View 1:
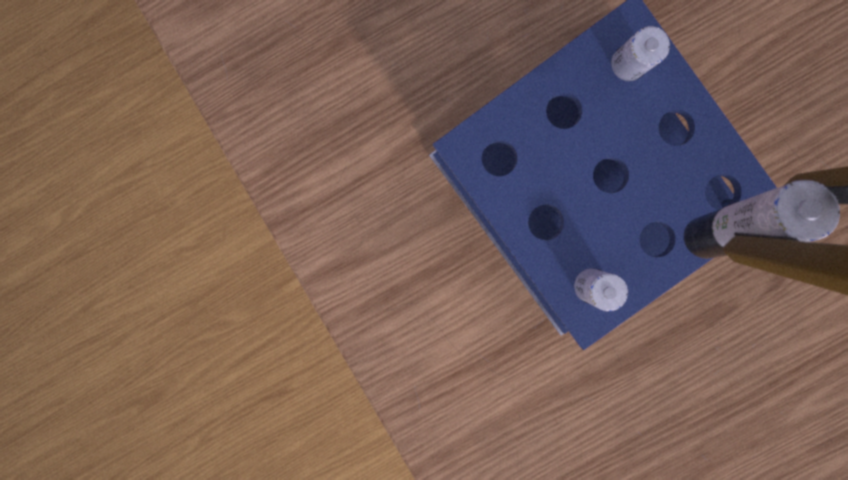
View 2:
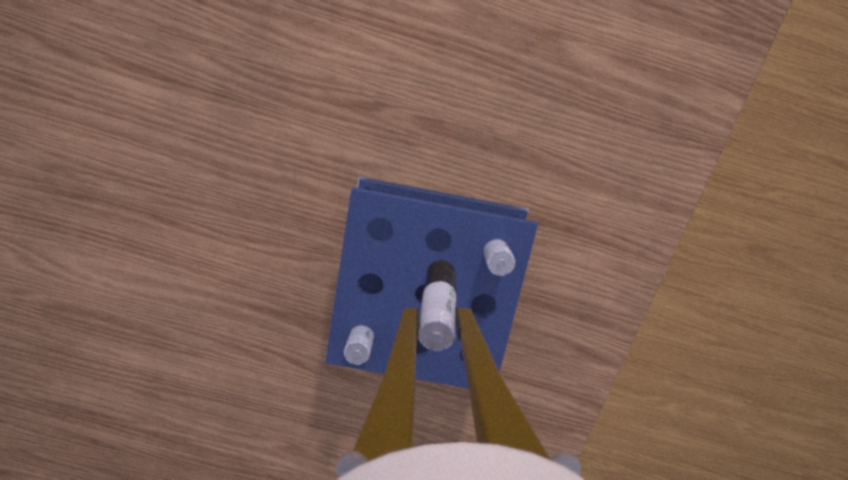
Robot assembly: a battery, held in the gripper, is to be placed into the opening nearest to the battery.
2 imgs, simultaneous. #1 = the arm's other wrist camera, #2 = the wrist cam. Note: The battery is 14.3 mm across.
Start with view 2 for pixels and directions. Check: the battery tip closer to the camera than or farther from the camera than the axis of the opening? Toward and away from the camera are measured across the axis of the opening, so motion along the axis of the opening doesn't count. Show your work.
View 2: leading end at (441, 272), opening at (438, 241)
View 1: leading end at (705, 237), opening at (657, 239)
Let g be the gap along the axis, d the offset away from view 2's camera, and s the offset to the right in view 2
s ≈ 0.6 mm
In view 2 it looks 15.1 mm out along the axis: 0.27 g + 0.96 d = 15.1
In view 1 it looks 14.2 mm out along the axis: 0.42 g - 0.74 d - 0.53 s = 14.2
Solving: g = 41.6 mm, d = 4.0 mm
Final answer: Farther
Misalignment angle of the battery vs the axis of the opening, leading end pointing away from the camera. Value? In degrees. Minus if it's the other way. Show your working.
Leading end at (441, 272)
50 mm back along its center line: (436, 336)
If it were straight, that would be at (443, 317)
The difference has a component of 19.5 px farther from the camera
At about 2.4 px/mm, that's 19.5 / 2.4 = 8.1 mm
Its back end leans asin(8.1 / 50) = 9° that way, so its leading end points closer to the camera
Final answer: -9
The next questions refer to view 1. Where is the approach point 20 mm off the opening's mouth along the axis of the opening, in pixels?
(682, 241)
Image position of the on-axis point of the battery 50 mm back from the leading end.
(807, 210)
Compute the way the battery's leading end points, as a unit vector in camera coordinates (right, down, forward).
[0.10, 0.12, 0.99]
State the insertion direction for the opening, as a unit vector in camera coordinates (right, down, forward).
[0.02, -0.03, 1.00]
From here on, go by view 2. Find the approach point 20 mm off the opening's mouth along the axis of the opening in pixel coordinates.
(439, 251)
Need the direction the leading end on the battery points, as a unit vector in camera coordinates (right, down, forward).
[0.07, -0.42, 0.90]
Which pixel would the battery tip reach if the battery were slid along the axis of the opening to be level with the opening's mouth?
(439, 248)
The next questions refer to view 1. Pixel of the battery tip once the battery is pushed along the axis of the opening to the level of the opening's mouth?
(649, 234)
